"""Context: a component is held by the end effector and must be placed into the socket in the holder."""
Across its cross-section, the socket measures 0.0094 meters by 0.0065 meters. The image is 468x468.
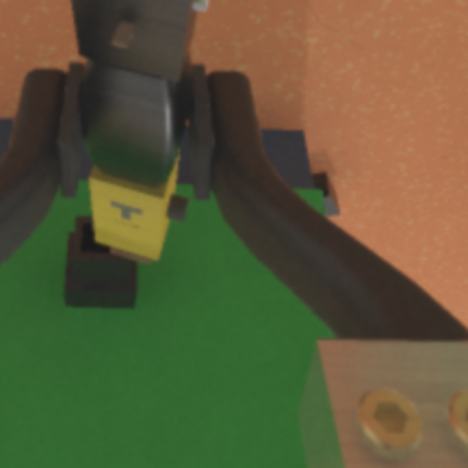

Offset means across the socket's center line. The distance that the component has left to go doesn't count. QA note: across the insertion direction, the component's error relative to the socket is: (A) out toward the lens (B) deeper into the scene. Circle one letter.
A
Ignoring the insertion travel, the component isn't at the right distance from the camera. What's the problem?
It's too close to the camera.
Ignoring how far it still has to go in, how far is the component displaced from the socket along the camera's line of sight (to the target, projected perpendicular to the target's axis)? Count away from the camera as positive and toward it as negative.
-1.4 mm
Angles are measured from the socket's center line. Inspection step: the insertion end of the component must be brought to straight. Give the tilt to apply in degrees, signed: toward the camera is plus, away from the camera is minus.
2°
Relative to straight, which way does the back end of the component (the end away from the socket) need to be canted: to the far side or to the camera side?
Far side
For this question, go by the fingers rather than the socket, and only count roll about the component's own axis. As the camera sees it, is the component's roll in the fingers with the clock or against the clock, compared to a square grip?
with the clock
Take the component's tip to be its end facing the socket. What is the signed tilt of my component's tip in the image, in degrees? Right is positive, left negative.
3°
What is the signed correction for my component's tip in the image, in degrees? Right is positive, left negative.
-3°
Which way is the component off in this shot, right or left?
It's off to the right.
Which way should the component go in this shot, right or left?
It should go left.
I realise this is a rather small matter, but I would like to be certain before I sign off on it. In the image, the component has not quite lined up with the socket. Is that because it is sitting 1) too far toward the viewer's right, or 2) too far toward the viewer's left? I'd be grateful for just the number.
1
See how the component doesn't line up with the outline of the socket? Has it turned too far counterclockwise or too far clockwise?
clockwise
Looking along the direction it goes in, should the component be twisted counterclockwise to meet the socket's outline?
Yes.
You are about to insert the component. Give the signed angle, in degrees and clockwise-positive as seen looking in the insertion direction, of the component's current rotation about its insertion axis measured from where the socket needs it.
+16°
